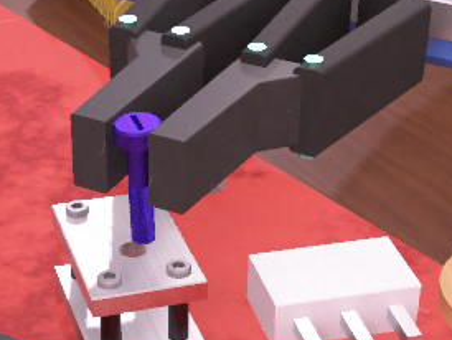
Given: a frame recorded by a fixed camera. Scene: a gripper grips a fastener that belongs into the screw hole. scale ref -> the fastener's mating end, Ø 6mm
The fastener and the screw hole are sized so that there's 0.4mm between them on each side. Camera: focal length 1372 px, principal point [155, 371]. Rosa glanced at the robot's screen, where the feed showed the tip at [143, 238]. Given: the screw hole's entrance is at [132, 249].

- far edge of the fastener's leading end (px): [143, 232]
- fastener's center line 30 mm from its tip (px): [137, 126]
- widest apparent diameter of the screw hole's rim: 29 px
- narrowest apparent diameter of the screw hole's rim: 15 px
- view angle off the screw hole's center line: 58°
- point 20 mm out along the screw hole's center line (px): [131, 175]

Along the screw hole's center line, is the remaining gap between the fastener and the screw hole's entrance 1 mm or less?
yes
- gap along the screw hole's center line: 0 mm
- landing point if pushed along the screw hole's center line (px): [143, 239]

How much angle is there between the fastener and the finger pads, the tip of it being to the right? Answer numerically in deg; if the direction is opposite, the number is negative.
2

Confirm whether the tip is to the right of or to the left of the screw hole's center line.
right

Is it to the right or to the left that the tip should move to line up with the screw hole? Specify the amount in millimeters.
left, 3 mm

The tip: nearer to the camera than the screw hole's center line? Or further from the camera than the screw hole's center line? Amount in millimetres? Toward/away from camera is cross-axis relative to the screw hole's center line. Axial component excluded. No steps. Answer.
further, 4 mm
